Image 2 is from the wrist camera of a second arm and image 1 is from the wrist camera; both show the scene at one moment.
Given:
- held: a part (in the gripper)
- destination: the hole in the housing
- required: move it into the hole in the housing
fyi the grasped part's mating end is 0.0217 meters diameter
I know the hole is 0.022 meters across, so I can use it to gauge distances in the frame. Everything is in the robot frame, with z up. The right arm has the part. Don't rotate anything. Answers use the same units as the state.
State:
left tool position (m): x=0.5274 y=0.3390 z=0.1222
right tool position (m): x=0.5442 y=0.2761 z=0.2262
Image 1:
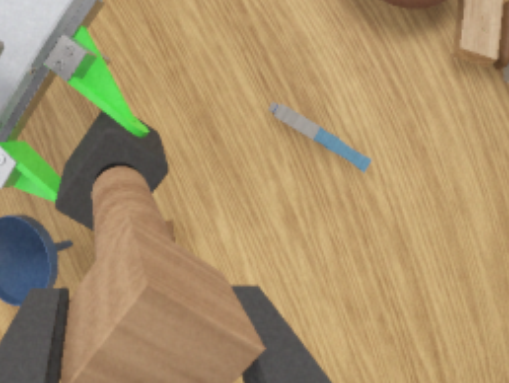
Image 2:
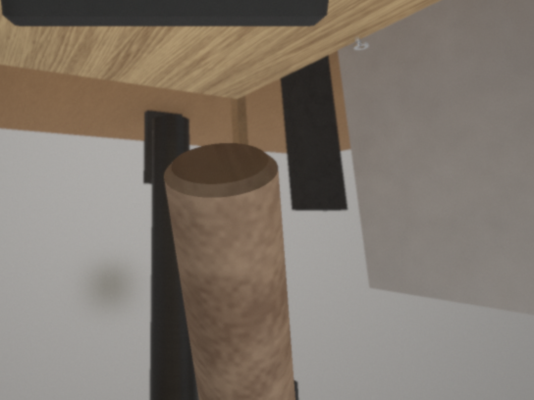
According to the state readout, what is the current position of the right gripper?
x=0.5442 y=0.2761 z=0.2262

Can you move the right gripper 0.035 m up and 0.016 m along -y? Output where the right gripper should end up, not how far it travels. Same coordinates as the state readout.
x=0.5442 y=0.2601 z=0.2612
